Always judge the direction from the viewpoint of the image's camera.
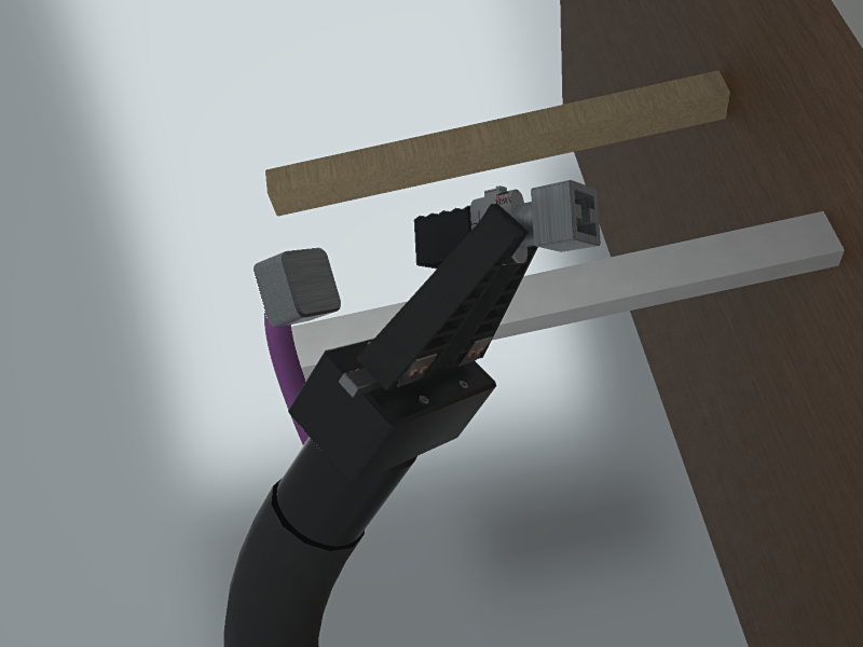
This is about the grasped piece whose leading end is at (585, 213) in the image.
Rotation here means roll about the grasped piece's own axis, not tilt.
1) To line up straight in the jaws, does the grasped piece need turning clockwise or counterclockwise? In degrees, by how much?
11.4° counterclockwise
